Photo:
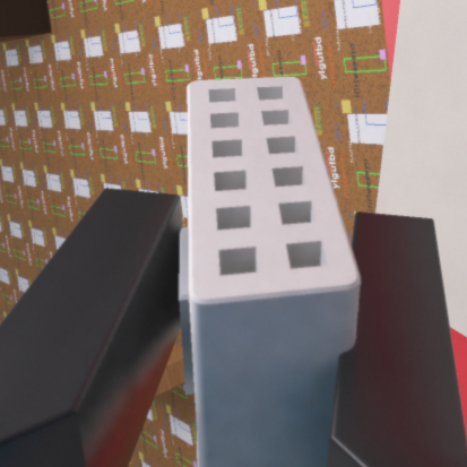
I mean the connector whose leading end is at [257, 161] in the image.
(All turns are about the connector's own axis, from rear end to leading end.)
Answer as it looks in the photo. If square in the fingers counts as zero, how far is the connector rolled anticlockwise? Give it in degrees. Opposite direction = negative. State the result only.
16

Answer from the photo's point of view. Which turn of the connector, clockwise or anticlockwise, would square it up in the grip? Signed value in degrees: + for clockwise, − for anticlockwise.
16
